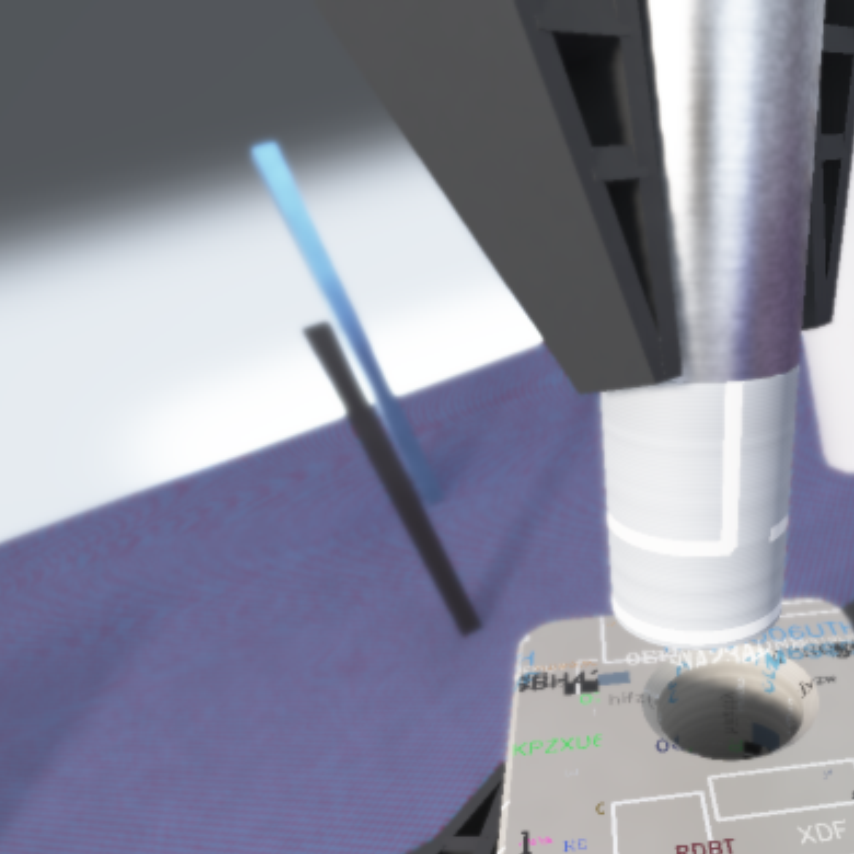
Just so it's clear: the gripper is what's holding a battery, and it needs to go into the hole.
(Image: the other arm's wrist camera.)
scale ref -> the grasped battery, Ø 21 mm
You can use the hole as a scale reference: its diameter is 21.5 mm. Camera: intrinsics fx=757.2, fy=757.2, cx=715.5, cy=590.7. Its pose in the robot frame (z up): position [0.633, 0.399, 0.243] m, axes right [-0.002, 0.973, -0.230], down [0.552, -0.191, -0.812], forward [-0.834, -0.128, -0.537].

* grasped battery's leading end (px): x=697, y=605
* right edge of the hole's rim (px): x=804, y=696
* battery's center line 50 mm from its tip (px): x=701, y=139
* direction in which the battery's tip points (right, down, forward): [-0.02, 0.87, 0.49]
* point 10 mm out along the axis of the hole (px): x=730, y=640
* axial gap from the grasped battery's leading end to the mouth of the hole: 19.4 mm
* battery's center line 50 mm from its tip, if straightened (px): x=688, y=139
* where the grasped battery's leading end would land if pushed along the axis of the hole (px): x=700, y=721
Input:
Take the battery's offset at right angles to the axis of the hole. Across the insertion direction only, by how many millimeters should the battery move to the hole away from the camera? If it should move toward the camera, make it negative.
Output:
+5.3 mm
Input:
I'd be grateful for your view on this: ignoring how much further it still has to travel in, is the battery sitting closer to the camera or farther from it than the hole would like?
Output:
closer
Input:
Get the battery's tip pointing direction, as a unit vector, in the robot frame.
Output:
[0.07, -0.25, -0.97]
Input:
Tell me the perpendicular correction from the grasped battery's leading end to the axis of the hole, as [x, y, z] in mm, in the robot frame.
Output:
[-5.3, 4.1, -1.0]
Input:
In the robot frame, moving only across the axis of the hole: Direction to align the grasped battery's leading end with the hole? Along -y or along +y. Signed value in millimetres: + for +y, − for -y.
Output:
4.1
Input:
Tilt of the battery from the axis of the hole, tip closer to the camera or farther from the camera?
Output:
closer
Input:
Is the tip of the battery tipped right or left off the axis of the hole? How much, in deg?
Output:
left, 1°
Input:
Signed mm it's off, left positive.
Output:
4.3 mm
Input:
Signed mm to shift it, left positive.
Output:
-4.3 mm
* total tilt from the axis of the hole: 3°
